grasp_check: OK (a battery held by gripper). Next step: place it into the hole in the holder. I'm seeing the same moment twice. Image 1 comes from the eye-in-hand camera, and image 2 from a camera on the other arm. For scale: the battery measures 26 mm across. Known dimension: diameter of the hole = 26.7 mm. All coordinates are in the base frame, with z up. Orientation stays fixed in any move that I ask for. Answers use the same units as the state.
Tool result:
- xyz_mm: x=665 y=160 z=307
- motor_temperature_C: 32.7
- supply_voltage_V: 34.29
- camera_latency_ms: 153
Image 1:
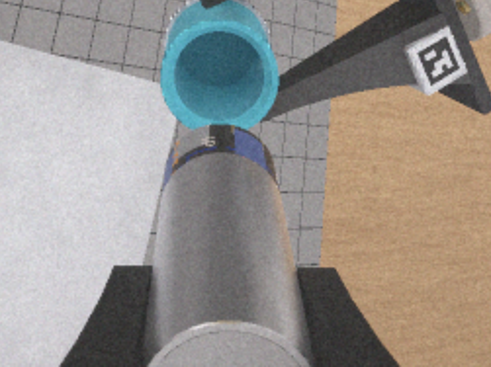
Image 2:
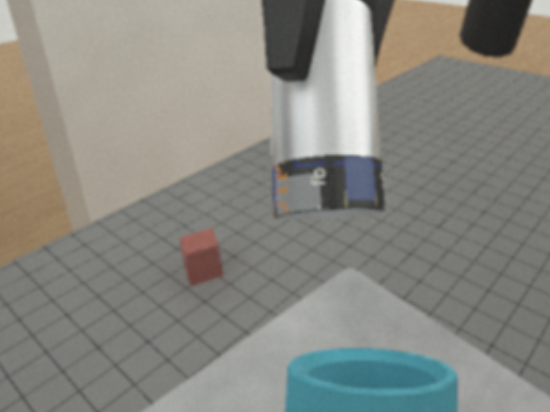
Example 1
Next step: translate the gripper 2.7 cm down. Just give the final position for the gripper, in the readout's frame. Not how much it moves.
x=665 y=160 z=280
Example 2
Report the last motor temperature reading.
32.7 C
